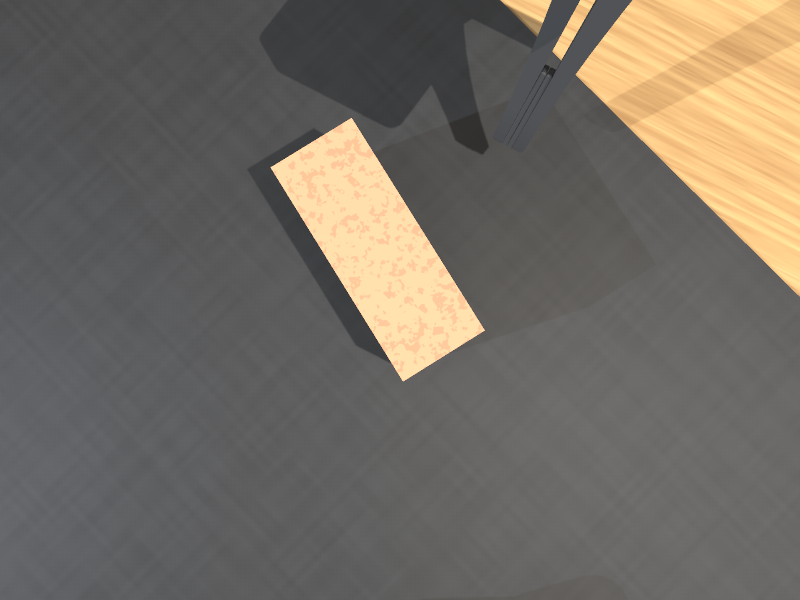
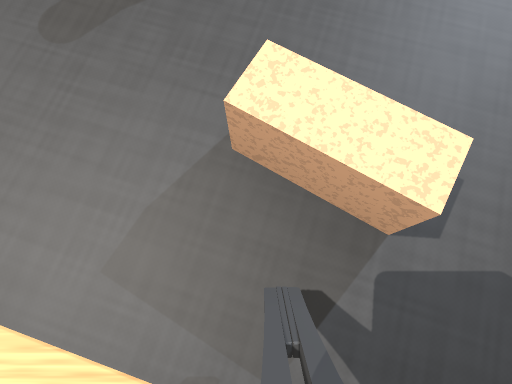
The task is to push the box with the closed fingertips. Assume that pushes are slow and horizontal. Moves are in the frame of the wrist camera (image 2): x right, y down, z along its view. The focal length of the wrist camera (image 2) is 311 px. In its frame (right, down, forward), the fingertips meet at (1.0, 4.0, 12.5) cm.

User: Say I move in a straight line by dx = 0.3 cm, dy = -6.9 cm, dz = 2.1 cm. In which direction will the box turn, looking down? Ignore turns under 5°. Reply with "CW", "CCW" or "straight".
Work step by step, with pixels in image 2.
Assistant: The push goes from (281, 291) to (284, 129).
In image 2, it goes mostly up.
The center of mass is at (332, 144).
The push's line passes left of the center of mass.
Pushing up, left of the center of mass, turns it clockwise.
Answer: CW

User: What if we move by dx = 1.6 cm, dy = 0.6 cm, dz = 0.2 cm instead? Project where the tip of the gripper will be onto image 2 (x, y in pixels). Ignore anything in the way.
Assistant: (320, 304)

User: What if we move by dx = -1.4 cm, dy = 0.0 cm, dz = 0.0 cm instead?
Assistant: (245, 291)

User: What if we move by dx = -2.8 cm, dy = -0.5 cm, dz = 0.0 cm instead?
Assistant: (212, 278)

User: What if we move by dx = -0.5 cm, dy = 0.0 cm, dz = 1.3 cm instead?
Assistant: (266, 282)
